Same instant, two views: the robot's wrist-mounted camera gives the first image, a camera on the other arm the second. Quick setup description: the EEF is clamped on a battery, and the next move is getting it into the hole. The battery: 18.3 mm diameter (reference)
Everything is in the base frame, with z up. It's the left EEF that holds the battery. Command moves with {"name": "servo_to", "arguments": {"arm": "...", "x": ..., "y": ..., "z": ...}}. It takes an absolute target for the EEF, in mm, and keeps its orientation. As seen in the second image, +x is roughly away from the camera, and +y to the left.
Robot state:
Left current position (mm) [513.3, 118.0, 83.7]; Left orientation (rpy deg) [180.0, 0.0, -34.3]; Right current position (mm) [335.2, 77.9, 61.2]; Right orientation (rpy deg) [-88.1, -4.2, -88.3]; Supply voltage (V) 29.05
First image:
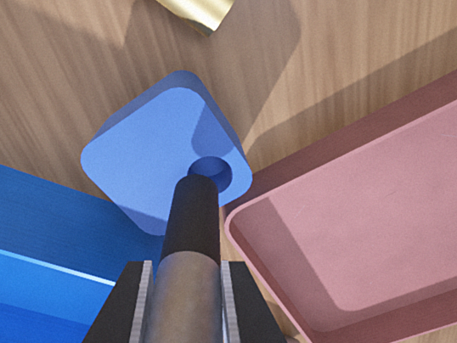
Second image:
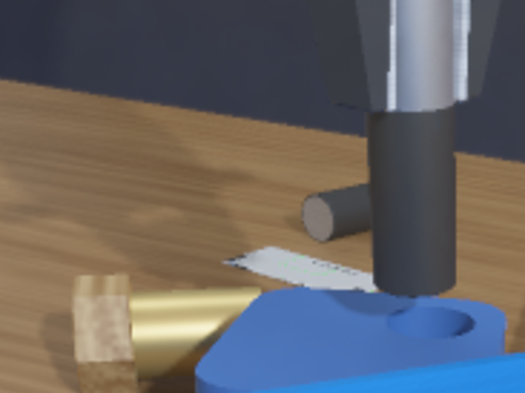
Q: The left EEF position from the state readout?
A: [513.3, 118.0, 83.7]
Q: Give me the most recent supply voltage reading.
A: 29.05 V
